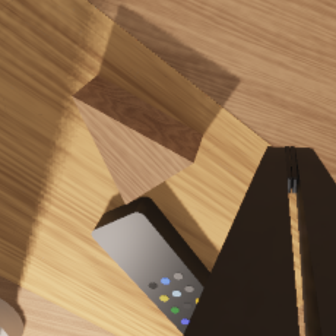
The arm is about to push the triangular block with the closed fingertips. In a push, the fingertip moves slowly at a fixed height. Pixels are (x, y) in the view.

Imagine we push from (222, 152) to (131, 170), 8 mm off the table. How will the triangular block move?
It slides, and turns clockwise by about 15° (seen from above).
